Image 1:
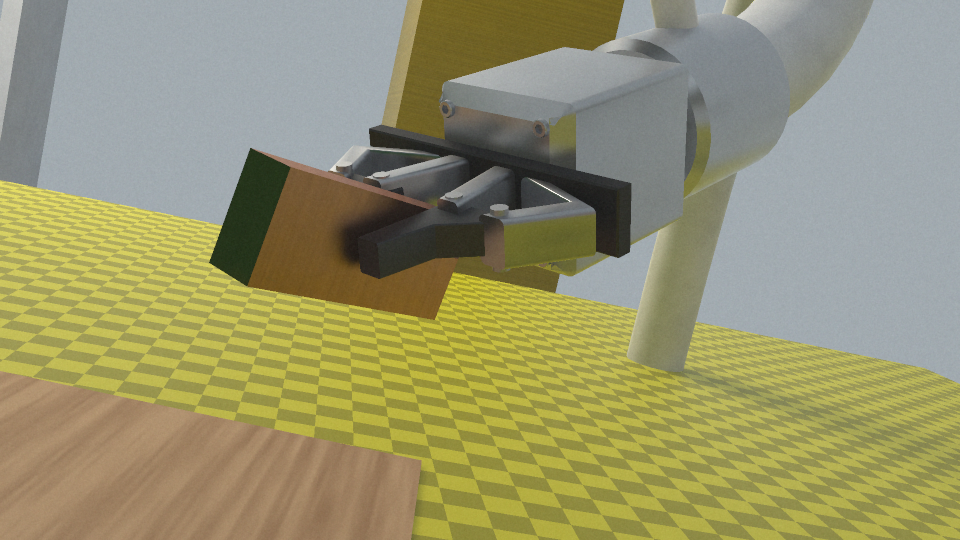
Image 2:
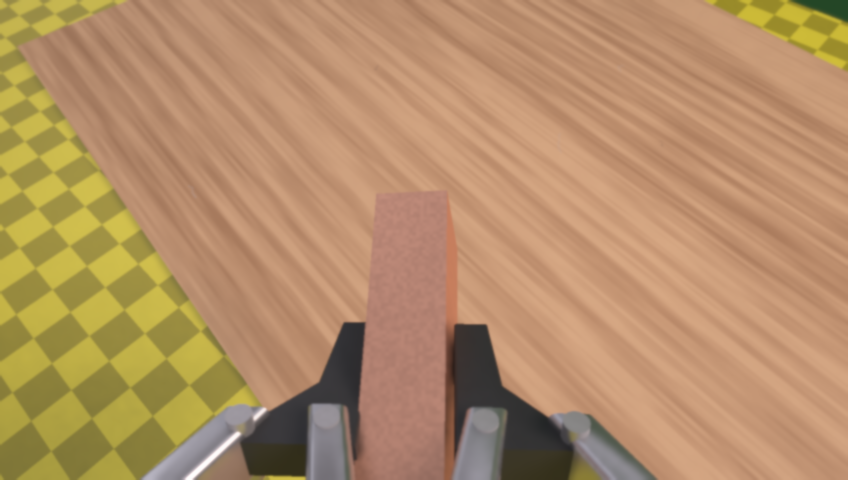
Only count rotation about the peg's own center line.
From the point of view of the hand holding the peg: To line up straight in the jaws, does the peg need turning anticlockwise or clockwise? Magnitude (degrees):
clockwise, 6°

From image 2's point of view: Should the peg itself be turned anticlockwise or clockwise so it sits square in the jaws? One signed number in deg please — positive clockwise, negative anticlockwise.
6

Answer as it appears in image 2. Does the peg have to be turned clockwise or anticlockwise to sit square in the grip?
clockwise

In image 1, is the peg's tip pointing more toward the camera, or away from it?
toward

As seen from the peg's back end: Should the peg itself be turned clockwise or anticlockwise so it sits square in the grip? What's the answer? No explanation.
clockwise
